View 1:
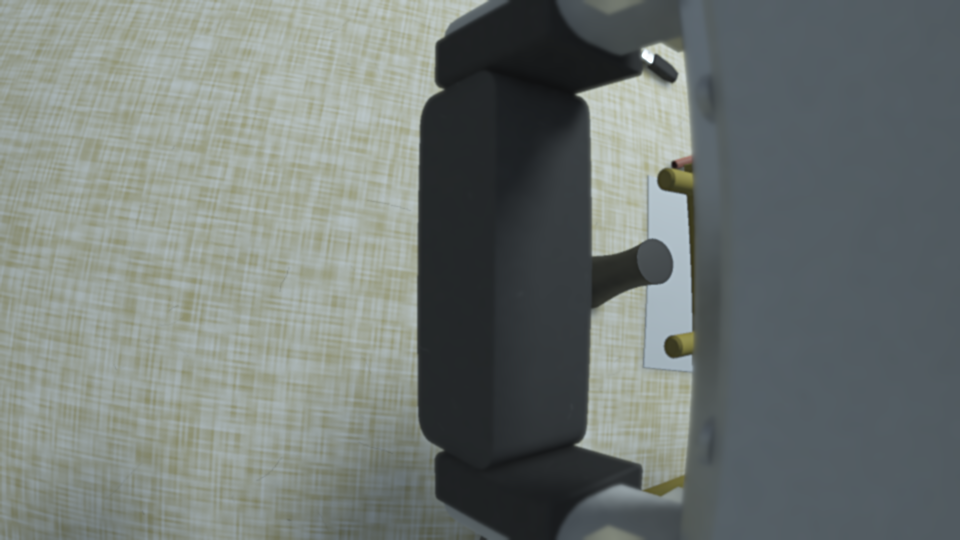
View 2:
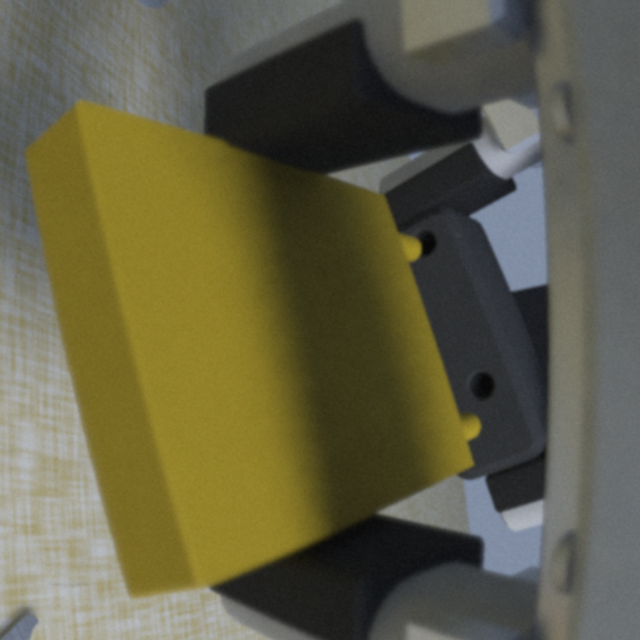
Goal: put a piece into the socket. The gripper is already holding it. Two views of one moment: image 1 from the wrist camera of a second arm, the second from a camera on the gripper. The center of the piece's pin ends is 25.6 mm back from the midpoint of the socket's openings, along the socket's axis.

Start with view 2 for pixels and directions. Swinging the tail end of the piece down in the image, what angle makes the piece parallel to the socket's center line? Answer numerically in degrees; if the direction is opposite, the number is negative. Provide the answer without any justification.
0
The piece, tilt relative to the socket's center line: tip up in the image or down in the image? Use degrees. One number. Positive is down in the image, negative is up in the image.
0
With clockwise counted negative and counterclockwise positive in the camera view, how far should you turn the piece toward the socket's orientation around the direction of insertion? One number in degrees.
+3°
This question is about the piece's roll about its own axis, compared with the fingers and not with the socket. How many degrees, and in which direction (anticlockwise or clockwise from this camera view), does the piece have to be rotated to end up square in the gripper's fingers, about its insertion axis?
19°, clockwise
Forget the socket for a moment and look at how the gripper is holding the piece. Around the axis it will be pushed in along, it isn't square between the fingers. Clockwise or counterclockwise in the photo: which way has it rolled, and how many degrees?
counterclockwise, 19 degrees
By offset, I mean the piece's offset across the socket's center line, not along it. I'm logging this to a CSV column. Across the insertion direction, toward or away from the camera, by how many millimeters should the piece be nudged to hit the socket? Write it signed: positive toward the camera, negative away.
-7.7
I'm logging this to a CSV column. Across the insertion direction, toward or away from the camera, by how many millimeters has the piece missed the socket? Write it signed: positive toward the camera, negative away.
7.7
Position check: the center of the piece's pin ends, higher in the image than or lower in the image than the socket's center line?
Lower
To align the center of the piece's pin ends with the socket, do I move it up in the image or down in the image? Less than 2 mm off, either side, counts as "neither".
Up
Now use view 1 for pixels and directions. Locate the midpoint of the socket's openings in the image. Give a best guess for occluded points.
[563, 304]
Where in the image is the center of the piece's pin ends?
[669, 262]
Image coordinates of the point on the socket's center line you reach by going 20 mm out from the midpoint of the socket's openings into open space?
[634, 299]
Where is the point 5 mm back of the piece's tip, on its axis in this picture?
[682, 262]
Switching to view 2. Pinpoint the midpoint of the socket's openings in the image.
[452, 312]
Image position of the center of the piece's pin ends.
[440, 335]
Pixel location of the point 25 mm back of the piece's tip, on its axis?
[378, 336]
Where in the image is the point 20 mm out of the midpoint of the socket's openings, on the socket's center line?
[416, 309]
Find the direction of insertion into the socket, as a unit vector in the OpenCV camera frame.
[0.59, -0.02, 0.81]
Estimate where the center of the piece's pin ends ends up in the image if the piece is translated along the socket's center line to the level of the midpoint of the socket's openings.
[483, 335]
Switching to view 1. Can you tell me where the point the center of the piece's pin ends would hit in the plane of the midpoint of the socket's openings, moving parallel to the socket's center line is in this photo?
[582, 260]
